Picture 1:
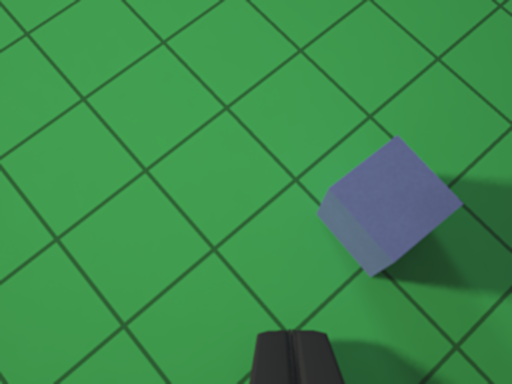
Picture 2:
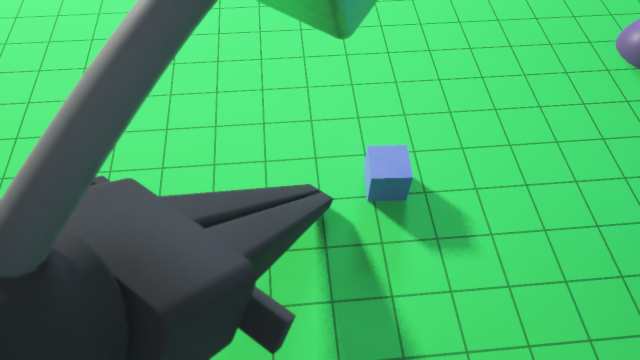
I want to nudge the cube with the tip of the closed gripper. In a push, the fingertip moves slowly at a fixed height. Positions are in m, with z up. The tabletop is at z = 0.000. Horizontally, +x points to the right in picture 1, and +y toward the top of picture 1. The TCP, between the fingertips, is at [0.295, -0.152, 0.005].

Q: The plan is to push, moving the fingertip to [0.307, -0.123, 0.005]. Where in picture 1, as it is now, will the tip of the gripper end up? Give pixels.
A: [337, 216]

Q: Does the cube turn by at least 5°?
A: Yes
